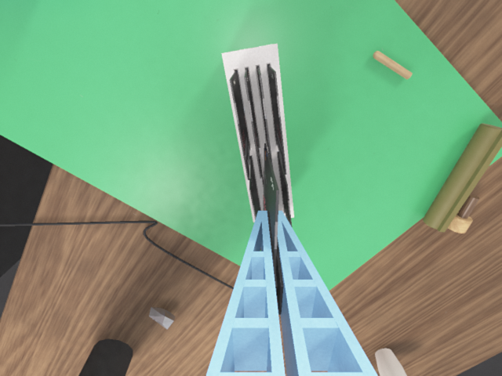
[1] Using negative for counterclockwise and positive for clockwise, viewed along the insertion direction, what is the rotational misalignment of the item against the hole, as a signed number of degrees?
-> +9°
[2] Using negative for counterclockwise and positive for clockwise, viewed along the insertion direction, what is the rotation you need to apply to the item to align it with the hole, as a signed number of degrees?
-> -9°
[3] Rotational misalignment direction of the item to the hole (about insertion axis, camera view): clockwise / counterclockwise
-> clockwise
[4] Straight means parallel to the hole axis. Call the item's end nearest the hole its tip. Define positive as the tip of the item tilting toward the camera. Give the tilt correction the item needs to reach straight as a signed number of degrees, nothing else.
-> 9
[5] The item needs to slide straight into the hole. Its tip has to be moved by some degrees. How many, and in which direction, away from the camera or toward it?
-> 9 degrees, toward the camera.
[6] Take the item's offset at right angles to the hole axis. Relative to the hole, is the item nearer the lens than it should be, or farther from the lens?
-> Nearer
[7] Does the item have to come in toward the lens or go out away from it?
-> out
